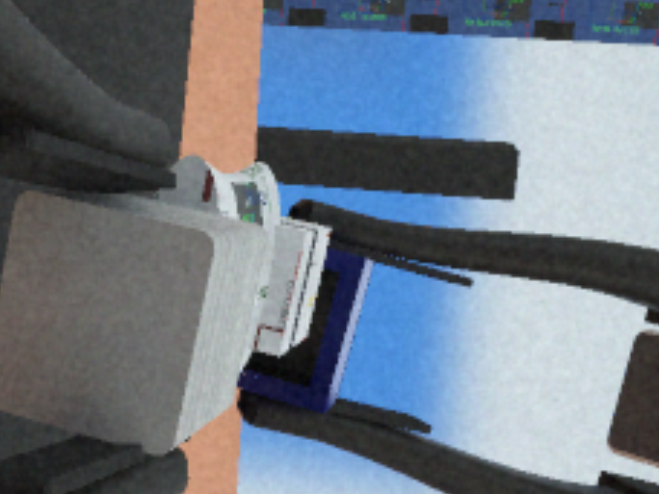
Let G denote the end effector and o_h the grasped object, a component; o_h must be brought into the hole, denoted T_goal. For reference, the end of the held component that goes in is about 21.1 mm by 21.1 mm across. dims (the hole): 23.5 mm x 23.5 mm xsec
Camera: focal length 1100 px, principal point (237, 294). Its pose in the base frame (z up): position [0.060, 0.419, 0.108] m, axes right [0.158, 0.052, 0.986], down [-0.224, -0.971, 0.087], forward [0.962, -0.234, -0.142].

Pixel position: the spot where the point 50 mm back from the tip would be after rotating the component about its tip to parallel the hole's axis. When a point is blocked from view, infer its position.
(212, 262)
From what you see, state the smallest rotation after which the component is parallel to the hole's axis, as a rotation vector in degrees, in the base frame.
[1, 3, -5]
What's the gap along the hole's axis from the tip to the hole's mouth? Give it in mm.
Unclear when looking along the axis: roughly 0 to 18 mm. A side view would settle it.
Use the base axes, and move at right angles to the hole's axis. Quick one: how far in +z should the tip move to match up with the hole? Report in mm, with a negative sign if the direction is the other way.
0
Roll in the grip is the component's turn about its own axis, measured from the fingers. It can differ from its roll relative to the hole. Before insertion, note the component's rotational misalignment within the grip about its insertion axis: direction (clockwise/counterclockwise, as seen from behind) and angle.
Clockwise, 17°
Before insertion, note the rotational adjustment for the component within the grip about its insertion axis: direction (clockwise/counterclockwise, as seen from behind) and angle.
Counterclockwise, 17°
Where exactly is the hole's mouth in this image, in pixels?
(267, 314)
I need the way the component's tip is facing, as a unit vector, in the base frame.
[0.99, -0.13, 0.10]
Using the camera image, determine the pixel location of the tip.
(266, 269)
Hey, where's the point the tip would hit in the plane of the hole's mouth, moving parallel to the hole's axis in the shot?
(273, 270)
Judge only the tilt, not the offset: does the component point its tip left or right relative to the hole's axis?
Right
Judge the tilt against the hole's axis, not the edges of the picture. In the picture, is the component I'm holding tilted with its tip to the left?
No
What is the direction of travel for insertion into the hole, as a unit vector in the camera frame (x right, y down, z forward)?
[0.18, 0.00, 0.98]
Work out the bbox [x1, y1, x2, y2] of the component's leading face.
[205, 206, 328, 333]
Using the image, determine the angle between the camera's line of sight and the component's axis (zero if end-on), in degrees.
13 degrees
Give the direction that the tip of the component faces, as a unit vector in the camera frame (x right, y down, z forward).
[0.25, -0.09, 0.96]
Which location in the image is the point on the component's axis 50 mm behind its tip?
(189, 293)
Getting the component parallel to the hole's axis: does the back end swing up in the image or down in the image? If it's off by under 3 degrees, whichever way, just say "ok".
Up
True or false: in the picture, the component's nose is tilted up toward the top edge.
True
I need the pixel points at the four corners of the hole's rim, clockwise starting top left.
(227, 242), (340, 272), (309, 387), (196, 355)
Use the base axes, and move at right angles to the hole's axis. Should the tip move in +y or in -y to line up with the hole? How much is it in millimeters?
-y, 9 mm
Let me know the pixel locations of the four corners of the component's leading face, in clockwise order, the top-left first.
(226, 206), (328, 229), (305, 333), (205, 308)
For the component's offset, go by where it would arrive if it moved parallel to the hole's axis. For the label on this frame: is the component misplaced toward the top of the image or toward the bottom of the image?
Top
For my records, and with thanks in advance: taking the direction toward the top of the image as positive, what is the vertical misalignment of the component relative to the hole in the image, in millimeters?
+9 mm
